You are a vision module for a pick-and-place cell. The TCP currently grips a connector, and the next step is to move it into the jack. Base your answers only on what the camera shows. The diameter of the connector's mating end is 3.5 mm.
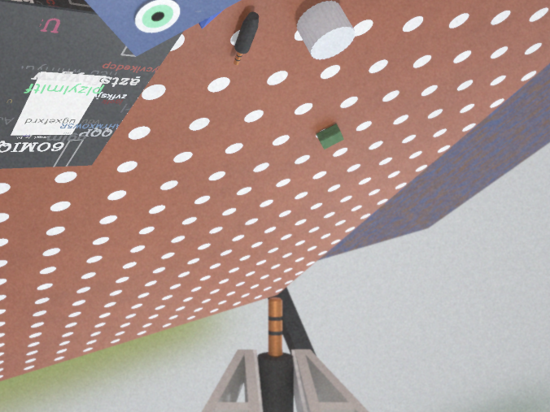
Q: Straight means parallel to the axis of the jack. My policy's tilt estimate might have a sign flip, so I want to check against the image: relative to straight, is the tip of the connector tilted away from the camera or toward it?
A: The tip is tilted toward the camera.
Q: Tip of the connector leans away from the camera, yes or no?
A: No
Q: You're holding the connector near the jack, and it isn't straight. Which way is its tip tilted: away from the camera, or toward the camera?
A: toward
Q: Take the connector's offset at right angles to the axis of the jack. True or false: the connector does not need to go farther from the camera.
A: True
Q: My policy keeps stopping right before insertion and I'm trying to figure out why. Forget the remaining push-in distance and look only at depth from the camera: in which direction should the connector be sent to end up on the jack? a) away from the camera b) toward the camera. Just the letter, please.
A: b
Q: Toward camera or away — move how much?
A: 3.6 mm toward the camera.
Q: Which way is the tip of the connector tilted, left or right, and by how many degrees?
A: Right, 23 degrees
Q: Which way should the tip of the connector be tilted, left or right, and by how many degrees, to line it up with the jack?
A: Left, 23 degrees
